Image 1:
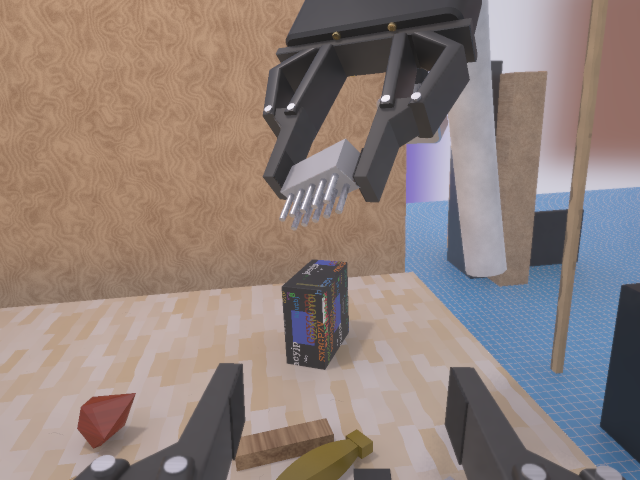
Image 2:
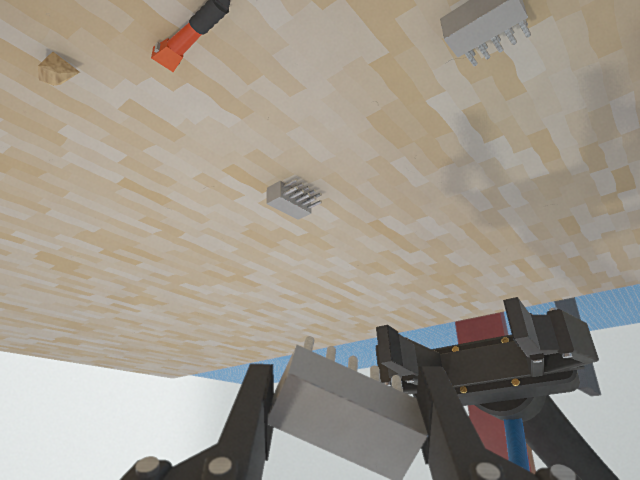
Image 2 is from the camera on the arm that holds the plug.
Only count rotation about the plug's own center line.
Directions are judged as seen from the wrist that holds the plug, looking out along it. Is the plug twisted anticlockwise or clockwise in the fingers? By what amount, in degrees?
24° clockwise
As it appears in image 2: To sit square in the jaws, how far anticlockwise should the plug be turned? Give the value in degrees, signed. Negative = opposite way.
24
